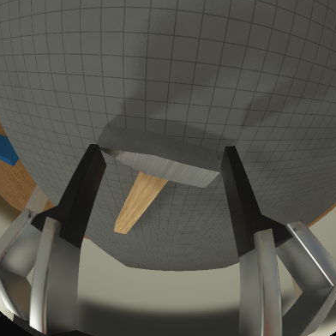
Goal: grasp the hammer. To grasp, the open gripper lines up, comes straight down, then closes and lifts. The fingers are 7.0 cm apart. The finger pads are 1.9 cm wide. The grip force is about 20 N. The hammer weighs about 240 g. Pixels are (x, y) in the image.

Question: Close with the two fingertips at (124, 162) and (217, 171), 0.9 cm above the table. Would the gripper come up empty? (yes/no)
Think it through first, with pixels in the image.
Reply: Way in: clear.
The fingers overlap it by 1.1 cm from their tips.
Width at the pads: 5.3 cm
Once gripped, the pads press on it about 15° from head-on.
Weight: about 240 g
Center of mass: (161, 169), 1.0 cm horizontally from the middle of where it's gripped
The pads can hold that.
Answer: no
